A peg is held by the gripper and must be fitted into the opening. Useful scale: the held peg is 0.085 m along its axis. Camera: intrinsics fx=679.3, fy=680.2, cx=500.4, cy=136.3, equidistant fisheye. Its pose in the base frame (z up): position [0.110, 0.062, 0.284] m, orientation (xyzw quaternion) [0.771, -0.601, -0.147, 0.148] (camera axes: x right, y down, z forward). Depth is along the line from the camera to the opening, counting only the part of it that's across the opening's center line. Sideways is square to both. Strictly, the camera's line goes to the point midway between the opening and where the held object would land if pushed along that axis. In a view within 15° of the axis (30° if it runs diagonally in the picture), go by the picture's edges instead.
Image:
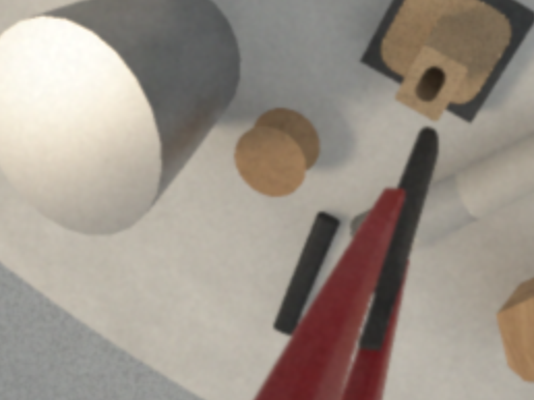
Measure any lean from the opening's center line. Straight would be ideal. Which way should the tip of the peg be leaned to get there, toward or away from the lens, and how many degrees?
Toward the lens, 5°
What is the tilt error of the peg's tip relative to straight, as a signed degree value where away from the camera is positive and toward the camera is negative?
+5°
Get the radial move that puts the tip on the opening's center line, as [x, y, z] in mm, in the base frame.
[14.3, 4.7, 0.0]
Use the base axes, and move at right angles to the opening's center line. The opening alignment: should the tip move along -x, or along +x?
+x
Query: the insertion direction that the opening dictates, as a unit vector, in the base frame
[0.00, 0.00, -1.00]
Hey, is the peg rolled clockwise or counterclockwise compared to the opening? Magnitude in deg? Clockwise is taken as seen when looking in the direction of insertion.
counterclockwise, 29 deg
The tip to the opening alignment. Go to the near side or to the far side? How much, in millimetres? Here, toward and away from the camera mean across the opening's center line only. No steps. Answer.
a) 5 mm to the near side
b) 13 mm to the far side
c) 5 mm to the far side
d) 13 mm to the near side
d
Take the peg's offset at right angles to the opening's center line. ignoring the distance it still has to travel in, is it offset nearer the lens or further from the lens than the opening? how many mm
further from the lens, 13 mm
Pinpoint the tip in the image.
x=428, y=144
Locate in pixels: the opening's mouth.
x=430, y=84
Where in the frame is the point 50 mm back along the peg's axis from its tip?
x=406, y=208
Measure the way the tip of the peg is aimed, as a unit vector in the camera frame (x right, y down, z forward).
[0.02, -0.33, 0.94]
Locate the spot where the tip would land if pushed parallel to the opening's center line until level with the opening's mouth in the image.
x=435, y=123
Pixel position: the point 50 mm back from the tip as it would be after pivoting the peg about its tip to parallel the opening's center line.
x=401, y=221
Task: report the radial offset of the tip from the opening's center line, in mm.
15 mm
